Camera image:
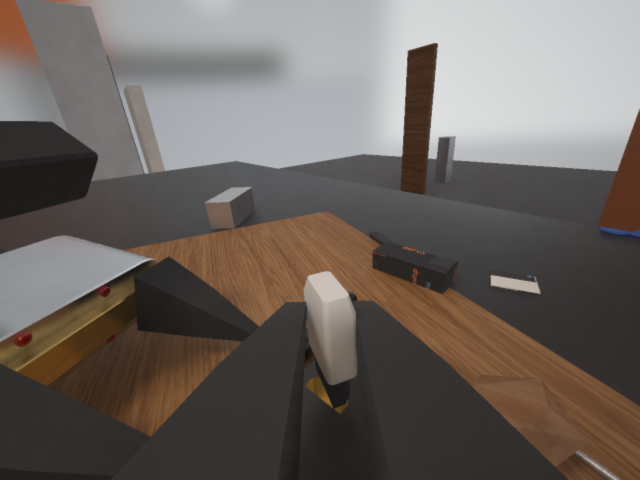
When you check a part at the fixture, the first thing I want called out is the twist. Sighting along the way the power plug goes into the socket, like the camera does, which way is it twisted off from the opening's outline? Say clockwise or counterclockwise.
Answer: clockwise
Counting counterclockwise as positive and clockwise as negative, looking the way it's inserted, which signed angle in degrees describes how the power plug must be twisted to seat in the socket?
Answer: 28°
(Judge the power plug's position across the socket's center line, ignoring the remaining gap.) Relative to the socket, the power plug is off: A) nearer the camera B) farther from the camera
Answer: A
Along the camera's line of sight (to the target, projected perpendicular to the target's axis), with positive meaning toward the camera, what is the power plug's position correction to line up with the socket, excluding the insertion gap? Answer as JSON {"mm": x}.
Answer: {"mm": -5}
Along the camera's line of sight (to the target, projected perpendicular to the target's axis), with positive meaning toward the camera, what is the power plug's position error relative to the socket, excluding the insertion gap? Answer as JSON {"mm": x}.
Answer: {"mm": 5}
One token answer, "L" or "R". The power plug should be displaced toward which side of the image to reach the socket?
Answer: L
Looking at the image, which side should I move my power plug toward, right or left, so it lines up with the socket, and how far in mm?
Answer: Left, 2 mm
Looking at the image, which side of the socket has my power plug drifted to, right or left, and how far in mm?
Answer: Right, 2 mm
